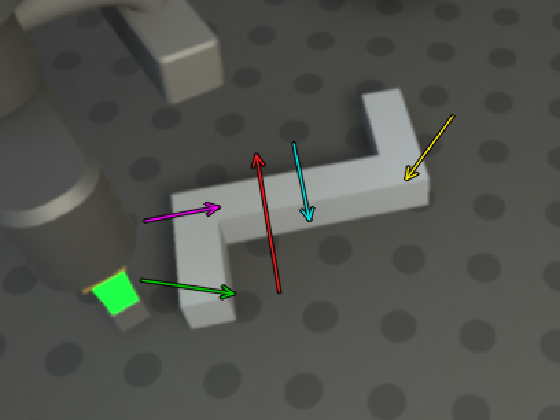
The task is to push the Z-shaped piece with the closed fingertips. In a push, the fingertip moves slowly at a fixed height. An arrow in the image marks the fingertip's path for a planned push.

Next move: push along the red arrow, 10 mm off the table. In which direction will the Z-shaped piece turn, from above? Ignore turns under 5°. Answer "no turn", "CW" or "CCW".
CW

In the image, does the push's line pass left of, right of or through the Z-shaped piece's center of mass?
Left of it

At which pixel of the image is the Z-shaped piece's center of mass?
[303, 199]

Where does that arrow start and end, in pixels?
From [279, 292] to [256, 155]
